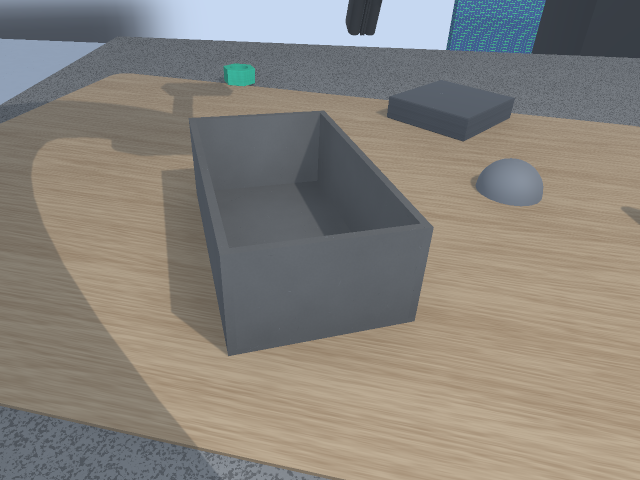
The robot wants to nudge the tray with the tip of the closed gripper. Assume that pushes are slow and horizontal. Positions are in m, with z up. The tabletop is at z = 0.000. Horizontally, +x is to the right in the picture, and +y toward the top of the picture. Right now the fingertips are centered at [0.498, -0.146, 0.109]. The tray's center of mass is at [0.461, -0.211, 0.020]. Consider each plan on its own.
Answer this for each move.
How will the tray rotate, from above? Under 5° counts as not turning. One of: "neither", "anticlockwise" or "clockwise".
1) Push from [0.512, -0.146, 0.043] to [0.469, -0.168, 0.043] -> anticlockwise
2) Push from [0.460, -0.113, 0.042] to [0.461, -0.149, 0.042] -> neither
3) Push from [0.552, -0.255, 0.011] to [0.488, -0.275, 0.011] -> clockwise
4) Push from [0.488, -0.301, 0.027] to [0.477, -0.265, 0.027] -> neither
